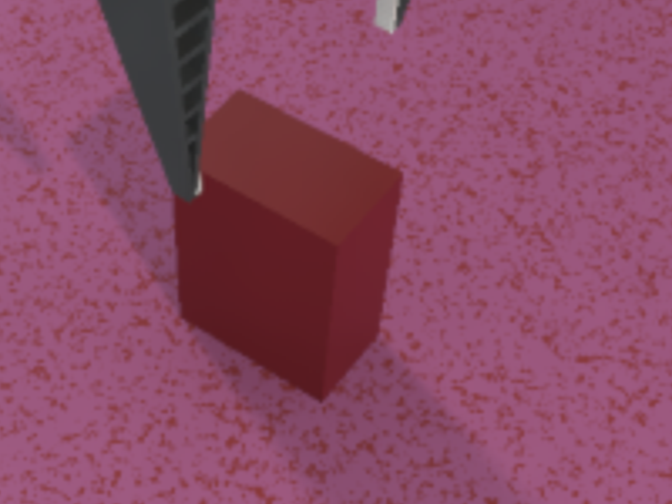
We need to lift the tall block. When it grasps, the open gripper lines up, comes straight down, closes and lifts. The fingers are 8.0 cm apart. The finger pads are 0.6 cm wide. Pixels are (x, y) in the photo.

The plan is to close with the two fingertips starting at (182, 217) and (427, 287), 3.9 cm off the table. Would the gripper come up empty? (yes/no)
no
